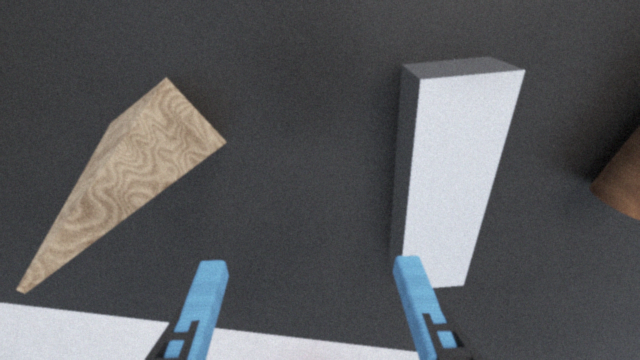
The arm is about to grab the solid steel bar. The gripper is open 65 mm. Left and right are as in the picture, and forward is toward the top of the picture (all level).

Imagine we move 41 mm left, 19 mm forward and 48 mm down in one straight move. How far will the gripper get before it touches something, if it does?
About 40 mm
